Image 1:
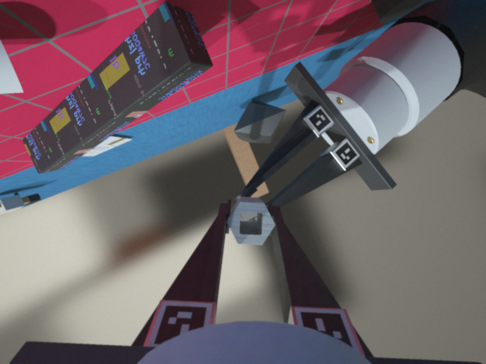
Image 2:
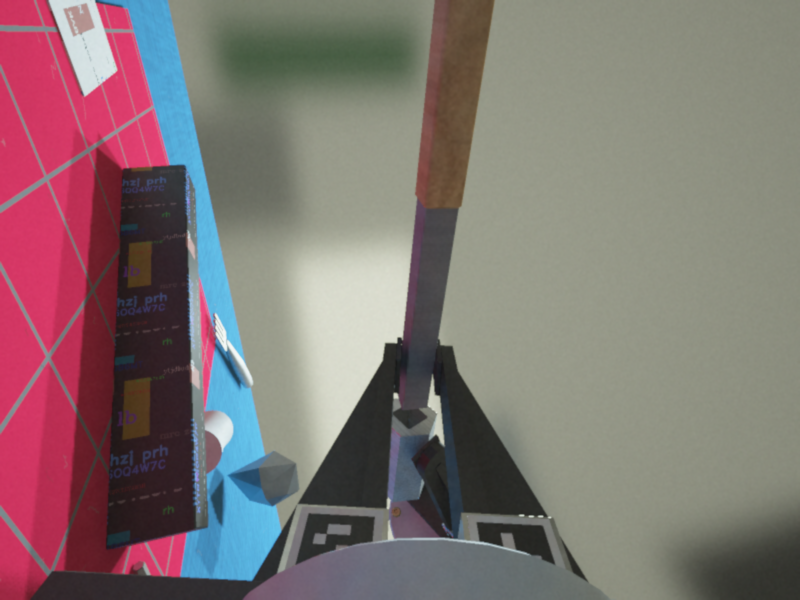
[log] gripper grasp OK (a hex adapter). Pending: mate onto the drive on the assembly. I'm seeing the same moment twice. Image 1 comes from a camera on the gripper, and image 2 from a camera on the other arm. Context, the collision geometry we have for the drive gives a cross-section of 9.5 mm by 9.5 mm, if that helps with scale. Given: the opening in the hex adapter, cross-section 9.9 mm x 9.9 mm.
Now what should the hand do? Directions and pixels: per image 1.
Twist the hex adapter 28 degrees counterclockwise, as seen from its back end. Then push it straight on.
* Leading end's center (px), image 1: (248, 212)
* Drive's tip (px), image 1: (248, 211)
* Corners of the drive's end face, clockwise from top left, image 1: (238, 207), (252, 201), (258, 215), (244, 221)
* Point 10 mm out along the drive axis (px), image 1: (248, 213)
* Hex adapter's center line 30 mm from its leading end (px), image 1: (250, 220)
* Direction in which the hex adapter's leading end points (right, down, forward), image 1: [-0.01, 0.00, 1.00]
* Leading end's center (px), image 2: (409, 415)
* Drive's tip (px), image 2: (412, 399)
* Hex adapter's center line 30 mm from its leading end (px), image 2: (402, 466)
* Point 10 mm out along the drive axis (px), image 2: (409, 418)
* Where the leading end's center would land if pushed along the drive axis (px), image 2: (411, 399)
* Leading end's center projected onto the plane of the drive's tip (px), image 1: (248, 211)
